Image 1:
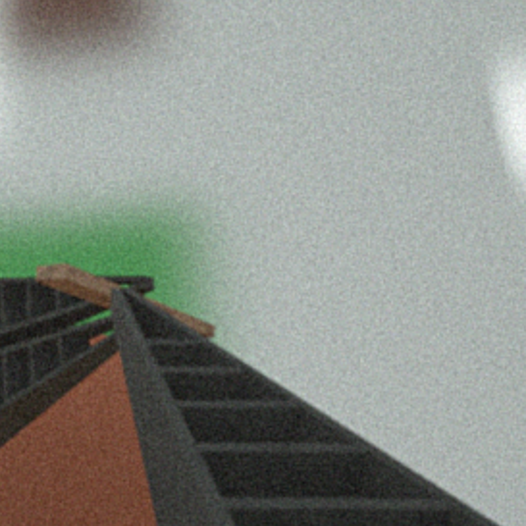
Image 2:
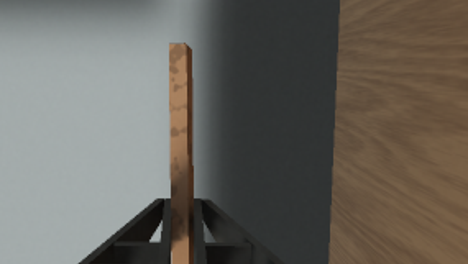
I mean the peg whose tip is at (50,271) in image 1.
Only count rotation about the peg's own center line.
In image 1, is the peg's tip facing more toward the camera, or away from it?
toward

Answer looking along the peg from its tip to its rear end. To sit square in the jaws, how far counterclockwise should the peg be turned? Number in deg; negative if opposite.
+9

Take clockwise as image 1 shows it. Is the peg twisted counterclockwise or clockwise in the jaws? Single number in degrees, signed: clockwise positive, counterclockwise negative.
+9
